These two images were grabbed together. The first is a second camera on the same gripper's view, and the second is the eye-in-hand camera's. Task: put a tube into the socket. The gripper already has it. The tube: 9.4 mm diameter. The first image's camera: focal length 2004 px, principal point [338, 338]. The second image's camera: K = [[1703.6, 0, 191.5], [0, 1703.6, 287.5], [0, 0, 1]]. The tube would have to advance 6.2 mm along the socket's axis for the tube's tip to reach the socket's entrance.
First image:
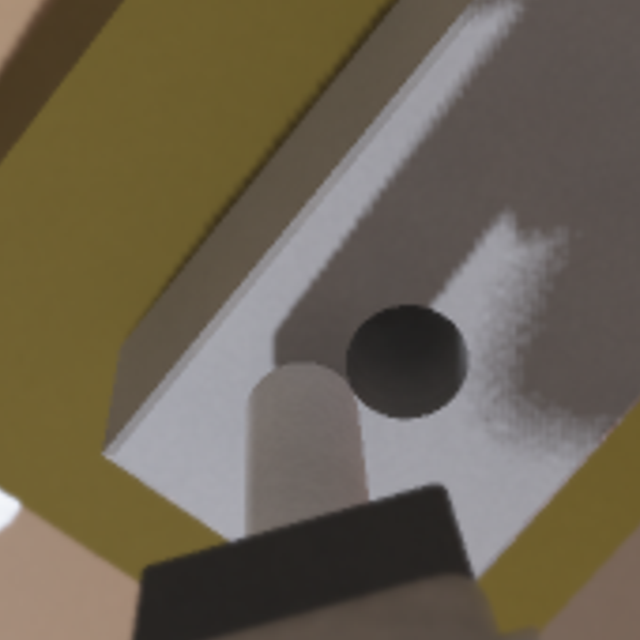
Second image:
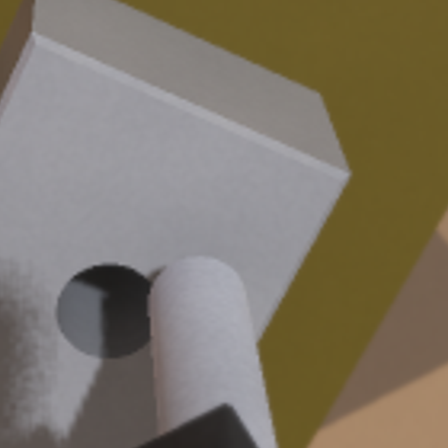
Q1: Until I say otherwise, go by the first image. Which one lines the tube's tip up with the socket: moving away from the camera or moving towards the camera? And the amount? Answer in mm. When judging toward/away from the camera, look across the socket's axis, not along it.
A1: towards, 1 mm
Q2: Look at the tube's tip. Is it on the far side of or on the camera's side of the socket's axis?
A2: far side
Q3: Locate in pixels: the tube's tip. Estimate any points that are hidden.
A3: [301, 415]
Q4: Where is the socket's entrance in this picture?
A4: [407, 362]
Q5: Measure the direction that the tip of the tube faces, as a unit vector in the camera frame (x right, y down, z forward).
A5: [-0.04, -0.37, 0.93]
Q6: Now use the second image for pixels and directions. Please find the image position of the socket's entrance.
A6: [109, 311]
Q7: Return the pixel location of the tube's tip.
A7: [197, 301]
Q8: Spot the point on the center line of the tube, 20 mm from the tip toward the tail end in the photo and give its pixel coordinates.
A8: [211, 402]
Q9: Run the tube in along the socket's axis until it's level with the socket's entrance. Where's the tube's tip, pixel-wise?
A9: [193, 274]
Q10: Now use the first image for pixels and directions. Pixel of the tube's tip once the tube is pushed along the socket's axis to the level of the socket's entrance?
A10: [300, 385]
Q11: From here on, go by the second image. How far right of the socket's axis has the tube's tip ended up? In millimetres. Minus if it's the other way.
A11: 9
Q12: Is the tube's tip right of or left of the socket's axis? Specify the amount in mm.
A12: right, 9 mm
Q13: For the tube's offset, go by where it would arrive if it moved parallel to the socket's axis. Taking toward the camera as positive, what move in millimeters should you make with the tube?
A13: -3 mm
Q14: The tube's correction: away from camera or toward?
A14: Away from the camera.
